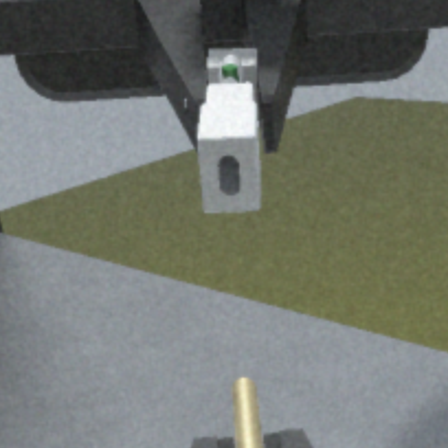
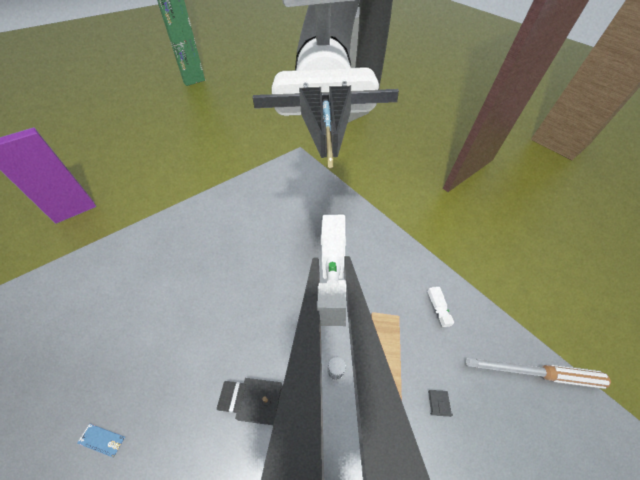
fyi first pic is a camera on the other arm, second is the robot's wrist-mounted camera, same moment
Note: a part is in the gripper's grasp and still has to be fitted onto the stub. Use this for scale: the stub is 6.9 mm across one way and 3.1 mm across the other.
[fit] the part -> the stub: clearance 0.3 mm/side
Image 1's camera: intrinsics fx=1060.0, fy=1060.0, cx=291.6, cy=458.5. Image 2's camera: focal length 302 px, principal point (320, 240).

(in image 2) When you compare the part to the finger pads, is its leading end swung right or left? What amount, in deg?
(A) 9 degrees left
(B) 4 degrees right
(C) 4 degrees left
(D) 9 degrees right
B
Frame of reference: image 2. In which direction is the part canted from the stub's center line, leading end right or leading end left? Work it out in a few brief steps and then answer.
Leading end at (334, 226)
30 mm back along its center line: (333, 274)
If it were straight, that would be at (337, 275)
The difference has a component of 4.7 px left
At about 2.48 px/mm, that's 4.7 / 2.48 = 1.9 mm
Its rear end leans asin(1.9 / 30) = 4° that way, so its leading end points right
Answer: Right
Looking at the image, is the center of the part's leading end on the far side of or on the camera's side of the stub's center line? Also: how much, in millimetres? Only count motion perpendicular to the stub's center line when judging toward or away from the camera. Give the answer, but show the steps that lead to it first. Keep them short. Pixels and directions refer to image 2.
Image 2: leading end at (334, 226), stub at (330, 164)
Image 1: leading end at (229, 175), stub at (244, 397)
Let g be the gap along the axis, d the offset away from image 2's camera, and s the offset to the right in image 2
s ≈ -0.7 mm
In image 2 it looks 28.8 mm out along the axis: 0.5 g + 0.87 d = 28.8
In image 1 it looks 38.5 mm out along the axis: 0.56 g - 0.83 d + 0.05 s = 38.5
Solving: g = 63.7 mm, d = -3.5 mm
Answer: 3.5 mm to the camera's side
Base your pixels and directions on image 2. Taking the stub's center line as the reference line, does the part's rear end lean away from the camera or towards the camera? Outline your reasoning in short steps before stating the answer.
Leading end at (334, 226)
30 mm back along its center line: (333, 274)
If it were straight, that would be at (337, 275)
The difference has a component of 1.5 px towards the camera
At about 1.58 px/mm, that's 1.5 / 1.58 = 0.9 mm
Its rear end leans asin(0.9 / 30) = 2° that way, so its leading end points away from the camera
Answer: Towards
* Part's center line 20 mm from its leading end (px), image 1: (231, 131)
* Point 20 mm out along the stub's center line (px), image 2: (331, 181)
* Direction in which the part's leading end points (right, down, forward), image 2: [0.05, -0.68, 0.73]
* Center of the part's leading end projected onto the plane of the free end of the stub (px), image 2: (329, 158)
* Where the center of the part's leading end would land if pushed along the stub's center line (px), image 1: (249, 372)
